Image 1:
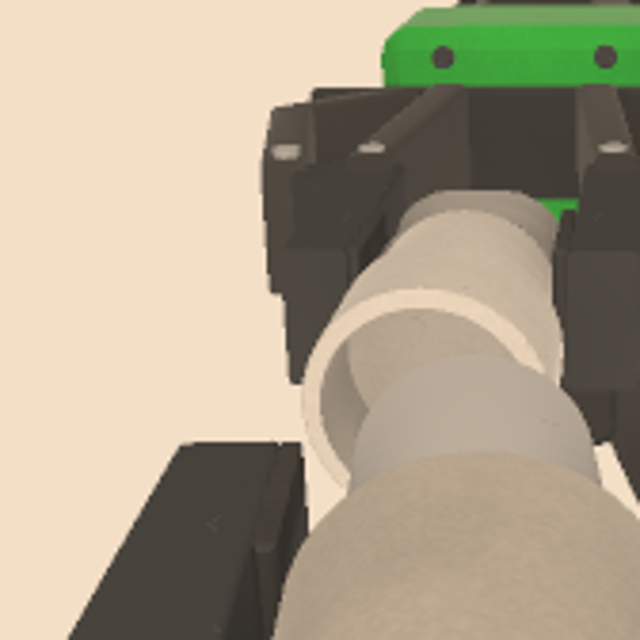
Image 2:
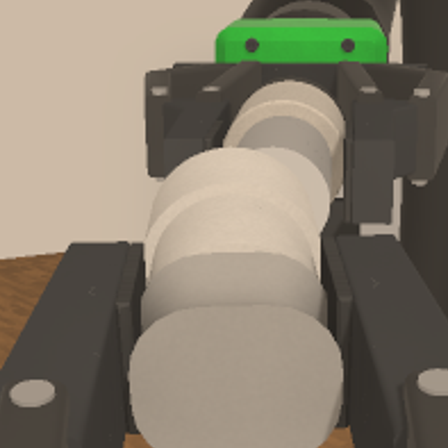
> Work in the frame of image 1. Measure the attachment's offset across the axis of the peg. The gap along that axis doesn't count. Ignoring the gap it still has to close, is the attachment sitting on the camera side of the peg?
No
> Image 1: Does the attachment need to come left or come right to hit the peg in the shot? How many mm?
Right, 5 mm
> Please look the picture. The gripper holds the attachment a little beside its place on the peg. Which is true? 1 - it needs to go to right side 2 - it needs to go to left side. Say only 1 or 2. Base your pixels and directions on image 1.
1
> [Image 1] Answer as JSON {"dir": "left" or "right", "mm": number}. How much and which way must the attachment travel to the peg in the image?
{"dir": "right", "mm": 5}
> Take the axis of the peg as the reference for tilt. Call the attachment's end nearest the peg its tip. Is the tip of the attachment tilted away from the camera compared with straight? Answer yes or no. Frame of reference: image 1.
yes
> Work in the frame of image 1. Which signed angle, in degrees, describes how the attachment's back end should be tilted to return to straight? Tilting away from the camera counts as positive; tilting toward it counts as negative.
+3°
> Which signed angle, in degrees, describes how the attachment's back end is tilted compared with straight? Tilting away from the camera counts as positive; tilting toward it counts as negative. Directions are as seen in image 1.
-3°
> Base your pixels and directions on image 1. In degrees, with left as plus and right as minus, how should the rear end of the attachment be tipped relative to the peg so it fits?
+7°
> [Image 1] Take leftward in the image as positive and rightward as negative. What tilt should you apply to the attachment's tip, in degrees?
-7°
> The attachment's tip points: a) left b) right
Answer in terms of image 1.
a
